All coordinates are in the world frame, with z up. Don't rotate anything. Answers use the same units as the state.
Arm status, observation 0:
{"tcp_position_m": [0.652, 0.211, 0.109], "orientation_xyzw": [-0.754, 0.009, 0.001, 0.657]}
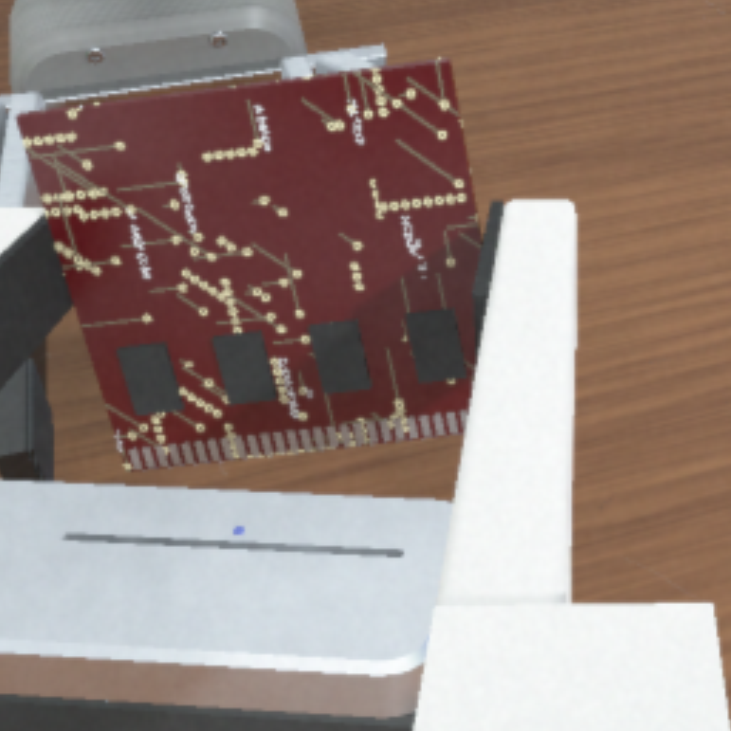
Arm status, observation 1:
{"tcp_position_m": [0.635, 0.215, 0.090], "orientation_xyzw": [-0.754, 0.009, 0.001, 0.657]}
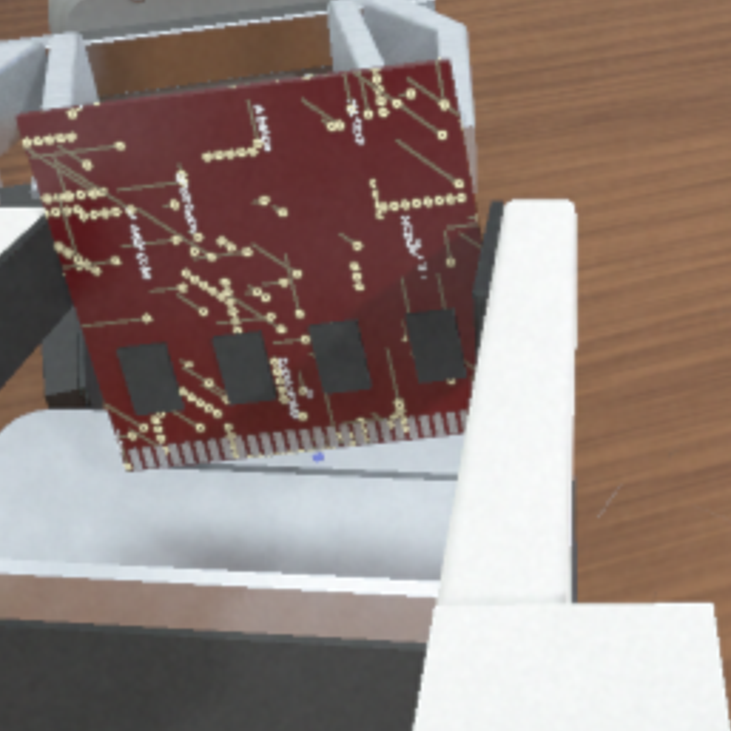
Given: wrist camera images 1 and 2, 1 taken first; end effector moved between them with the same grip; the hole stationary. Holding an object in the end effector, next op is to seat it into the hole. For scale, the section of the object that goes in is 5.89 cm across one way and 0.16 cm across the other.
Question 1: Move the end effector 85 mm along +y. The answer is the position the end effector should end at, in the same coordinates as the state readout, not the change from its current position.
[0.635, 0.300, 0.090]
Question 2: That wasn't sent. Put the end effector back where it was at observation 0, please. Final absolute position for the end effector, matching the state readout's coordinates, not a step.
[0.652, 0.211, 0.109]
